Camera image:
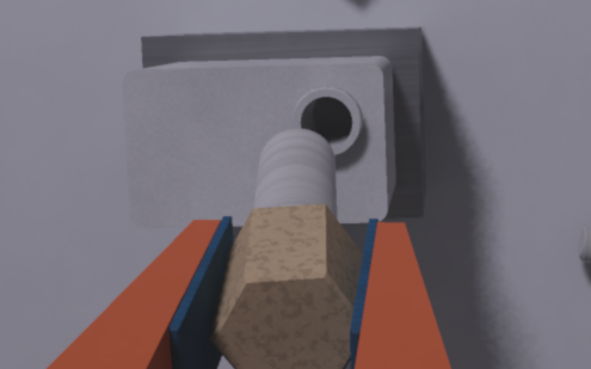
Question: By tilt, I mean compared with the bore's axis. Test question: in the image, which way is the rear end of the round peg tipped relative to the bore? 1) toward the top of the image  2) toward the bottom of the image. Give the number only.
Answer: 2

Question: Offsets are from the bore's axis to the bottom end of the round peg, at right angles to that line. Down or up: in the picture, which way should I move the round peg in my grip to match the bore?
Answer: down

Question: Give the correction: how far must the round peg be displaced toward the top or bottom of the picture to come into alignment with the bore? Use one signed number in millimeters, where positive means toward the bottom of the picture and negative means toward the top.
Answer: +3 mm

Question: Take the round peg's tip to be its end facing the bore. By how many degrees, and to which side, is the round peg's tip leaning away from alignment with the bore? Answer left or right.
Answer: 7 degrees, left

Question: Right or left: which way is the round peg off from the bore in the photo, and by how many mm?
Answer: Right, 5 mm

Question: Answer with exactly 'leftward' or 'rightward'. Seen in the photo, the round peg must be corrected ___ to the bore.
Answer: leftward
